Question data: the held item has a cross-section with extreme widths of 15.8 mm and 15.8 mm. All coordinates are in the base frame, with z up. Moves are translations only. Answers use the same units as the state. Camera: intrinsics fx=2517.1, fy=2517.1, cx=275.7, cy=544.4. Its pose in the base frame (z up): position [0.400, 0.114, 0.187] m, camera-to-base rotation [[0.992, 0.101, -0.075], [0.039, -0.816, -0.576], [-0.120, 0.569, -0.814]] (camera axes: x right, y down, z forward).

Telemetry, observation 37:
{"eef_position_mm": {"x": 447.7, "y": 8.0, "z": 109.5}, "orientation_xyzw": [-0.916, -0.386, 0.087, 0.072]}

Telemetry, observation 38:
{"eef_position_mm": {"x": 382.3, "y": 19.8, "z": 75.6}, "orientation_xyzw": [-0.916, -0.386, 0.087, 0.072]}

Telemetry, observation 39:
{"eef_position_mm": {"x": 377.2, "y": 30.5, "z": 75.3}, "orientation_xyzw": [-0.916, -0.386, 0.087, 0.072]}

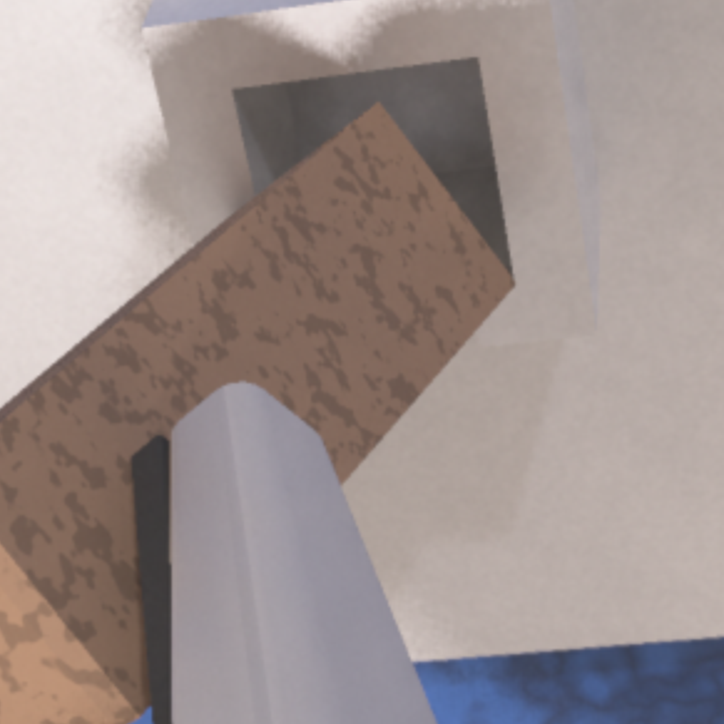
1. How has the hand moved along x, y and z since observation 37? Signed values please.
{"x": -70.5, "y": 22.5, "z": -34.2}
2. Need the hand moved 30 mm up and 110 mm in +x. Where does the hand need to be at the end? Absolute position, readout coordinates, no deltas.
{"x": 487.2, "y": 30.5, "z": 105.3}
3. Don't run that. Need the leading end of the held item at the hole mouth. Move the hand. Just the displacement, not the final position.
{"x": -0.3, "y": 3.3, "z": -2.9}
